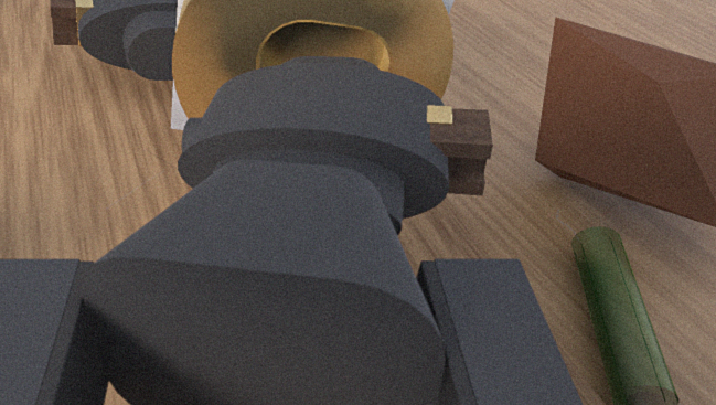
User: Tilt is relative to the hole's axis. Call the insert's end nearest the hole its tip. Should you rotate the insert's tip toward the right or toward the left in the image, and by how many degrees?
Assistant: Toward the left, 12°
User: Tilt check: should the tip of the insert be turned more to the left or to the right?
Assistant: left
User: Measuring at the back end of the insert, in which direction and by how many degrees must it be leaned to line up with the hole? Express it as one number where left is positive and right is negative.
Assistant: -12°
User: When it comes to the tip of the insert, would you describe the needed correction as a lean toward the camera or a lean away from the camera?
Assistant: Toward
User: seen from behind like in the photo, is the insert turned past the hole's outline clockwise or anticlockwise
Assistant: anticlockwise
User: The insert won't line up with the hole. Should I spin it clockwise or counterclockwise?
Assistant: Spin it 14° clockwise.
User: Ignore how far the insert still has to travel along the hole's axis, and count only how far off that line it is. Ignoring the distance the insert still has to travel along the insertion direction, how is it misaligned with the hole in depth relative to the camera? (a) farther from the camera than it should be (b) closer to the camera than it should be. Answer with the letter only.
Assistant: a
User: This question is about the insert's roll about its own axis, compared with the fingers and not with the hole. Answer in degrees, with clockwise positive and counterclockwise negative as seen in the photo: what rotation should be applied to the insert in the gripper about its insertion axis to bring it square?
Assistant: +5°
